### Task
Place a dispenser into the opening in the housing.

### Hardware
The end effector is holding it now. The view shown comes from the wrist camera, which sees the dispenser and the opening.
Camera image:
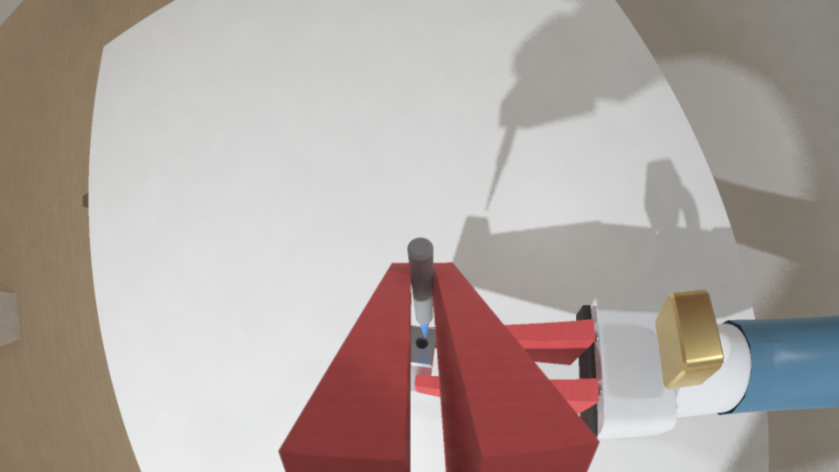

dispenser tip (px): (425, 336)
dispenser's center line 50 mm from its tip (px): (423, 303)
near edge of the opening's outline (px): (421, 348)
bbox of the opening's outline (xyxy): [415, 336, 428, 348]
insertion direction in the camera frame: [-0.01, 0.61, 0.79]
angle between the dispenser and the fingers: 46.9 deg
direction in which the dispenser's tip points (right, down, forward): [0.03, 0.51, 0.86]
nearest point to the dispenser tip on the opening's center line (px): (422, 337)
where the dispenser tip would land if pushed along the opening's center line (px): (425, 341)

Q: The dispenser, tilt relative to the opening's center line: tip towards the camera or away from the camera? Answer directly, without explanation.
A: away

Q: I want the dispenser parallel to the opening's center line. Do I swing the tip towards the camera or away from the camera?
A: towards

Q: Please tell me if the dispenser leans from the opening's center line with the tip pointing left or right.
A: right

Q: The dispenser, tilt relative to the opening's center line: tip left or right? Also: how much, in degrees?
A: right, 1.9 deg

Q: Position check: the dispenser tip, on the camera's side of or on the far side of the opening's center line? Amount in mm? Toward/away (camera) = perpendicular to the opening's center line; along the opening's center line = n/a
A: far side, 1 mm
